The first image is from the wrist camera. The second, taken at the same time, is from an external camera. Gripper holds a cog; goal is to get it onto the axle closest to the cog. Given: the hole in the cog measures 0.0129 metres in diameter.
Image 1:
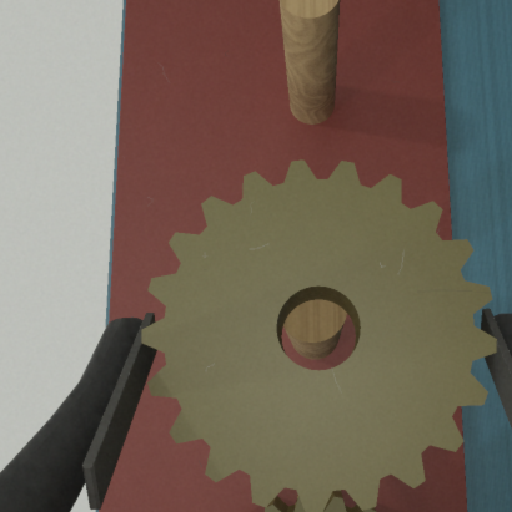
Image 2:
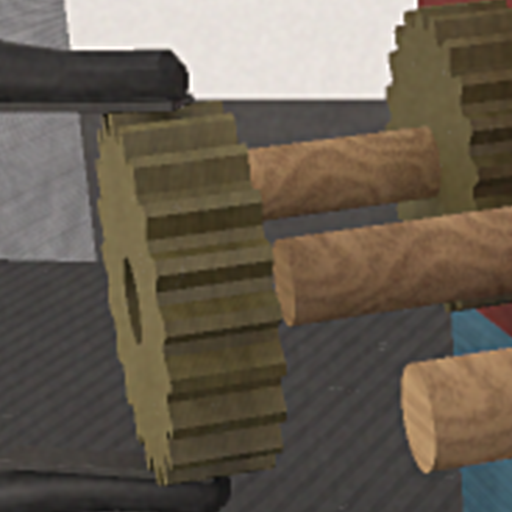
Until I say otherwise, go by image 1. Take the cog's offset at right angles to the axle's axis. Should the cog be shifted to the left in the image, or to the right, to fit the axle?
It should be shifted to the left.

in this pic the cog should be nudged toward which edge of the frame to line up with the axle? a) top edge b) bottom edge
a
